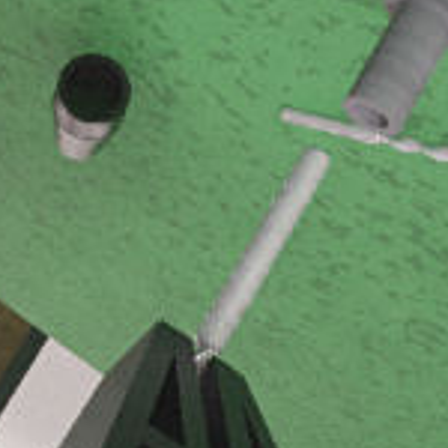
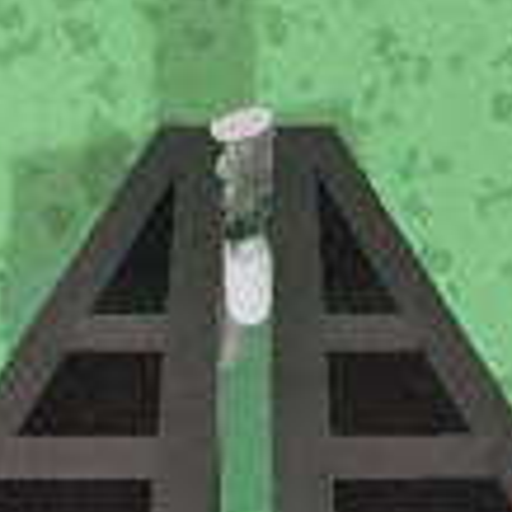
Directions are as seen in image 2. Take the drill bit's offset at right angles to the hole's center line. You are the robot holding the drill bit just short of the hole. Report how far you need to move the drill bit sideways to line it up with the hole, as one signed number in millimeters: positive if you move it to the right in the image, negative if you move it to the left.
-5.9 mm
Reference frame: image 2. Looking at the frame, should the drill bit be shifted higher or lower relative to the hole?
Higher
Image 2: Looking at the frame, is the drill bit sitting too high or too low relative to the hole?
Too low
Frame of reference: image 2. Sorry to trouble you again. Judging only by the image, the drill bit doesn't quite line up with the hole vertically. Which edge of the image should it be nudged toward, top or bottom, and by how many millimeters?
Top, 5.6 mm
